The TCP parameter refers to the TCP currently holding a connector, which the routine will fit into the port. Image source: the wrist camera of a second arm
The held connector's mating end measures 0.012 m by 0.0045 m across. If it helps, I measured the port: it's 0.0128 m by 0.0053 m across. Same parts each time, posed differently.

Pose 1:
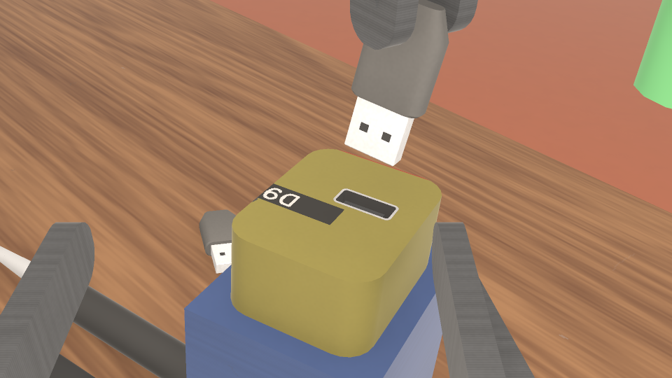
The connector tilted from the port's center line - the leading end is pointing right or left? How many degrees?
Left, 8.2 degrees
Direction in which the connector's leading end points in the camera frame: [-0.24, 0.84, 0.48]

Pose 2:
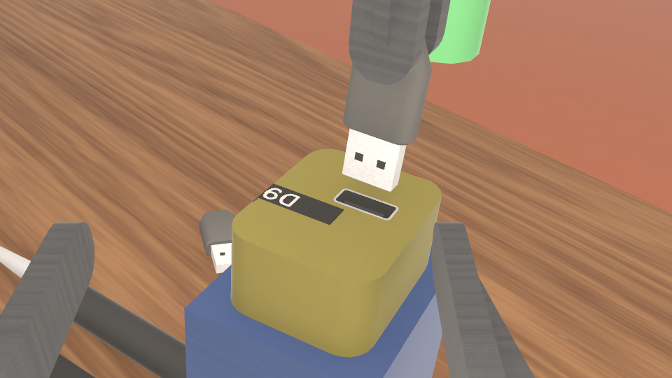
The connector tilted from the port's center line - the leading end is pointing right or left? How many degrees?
Left, 2.7 degrees
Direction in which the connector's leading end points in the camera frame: [-0.14, 0.86, 0.49]
